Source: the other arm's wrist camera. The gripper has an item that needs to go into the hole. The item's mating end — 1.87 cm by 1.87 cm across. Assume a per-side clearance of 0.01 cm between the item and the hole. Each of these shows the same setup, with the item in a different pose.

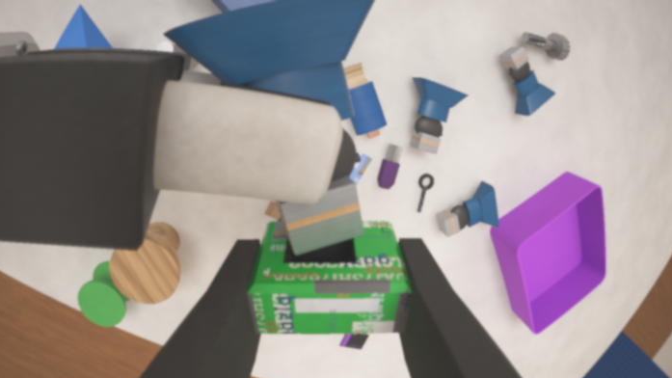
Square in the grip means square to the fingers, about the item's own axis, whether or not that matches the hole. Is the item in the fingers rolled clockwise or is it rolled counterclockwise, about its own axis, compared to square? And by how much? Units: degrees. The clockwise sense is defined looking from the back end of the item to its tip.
0°

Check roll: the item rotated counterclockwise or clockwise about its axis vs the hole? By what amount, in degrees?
16° counterclockwise

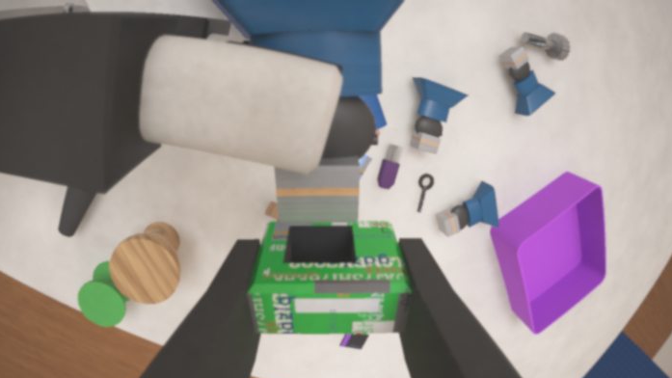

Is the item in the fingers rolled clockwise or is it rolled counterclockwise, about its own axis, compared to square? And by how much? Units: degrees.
0°

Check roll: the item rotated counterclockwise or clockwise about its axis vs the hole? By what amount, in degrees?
0°

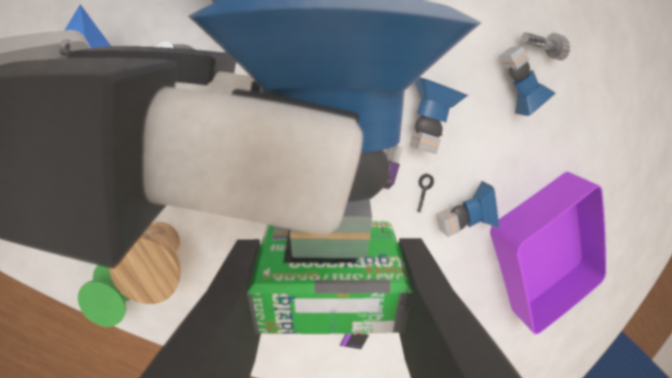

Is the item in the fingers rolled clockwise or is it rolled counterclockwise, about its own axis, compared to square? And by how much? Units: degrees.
0°

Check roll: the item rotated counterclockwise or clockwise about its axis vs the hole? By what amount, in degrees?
0°

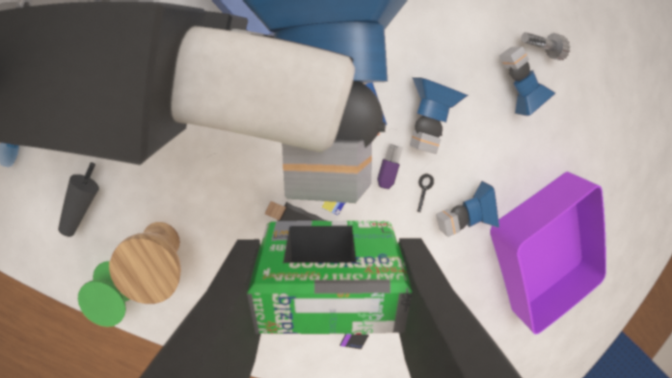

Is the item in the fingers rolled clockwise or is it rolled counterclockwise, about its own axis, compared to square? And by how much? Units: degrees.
17° clockwise

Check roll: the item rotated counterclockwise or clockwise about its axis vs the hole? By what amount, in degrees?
17° clockwise

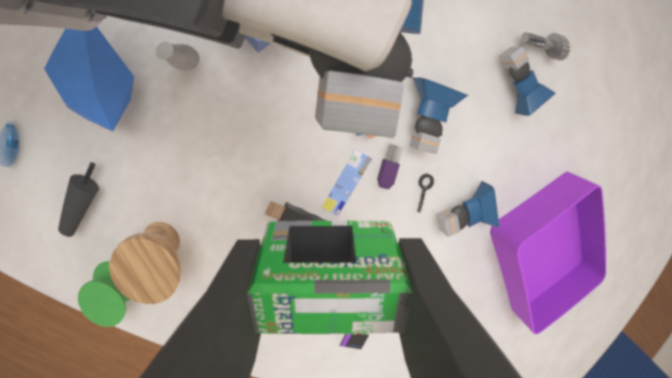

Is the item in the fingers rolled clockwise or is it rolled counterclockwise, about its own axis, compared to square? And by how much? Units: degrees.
0°

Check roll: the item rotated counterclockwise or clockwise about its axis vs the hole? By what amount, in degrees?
7° counterclockwise

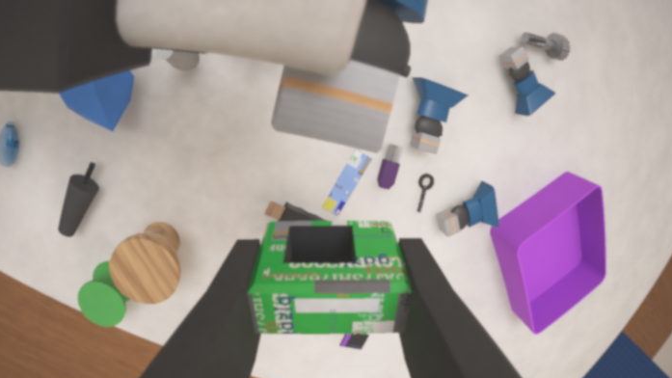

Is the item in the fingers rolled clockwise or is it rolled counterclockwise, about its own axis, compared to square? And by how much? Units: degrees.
13° counterclockwise

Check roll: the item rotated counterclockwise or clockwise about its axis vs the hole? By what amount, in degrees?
9° counterclockwise

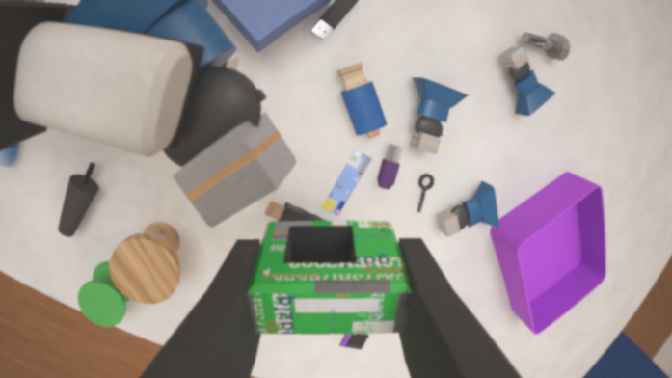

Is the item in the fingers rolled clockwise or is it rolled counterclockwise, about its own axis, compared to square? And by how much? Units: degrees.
7° clockwise

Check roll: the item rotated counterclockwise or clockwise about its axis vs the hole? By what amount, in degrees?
7° clockwise

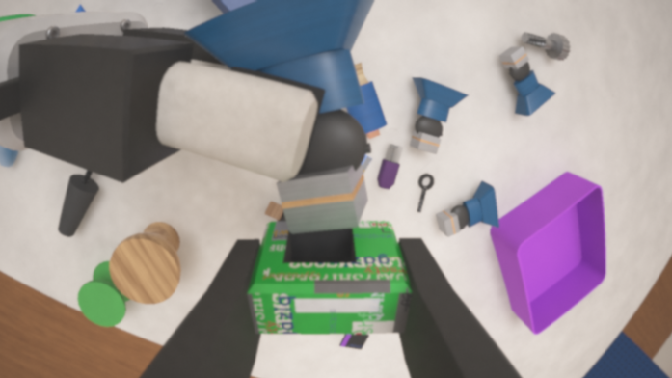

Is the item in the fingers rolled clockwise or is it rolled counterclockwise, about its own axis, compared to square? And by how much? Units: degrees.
0°

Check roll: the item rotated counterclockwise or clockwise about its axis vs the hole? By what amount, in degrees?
13° clockwise
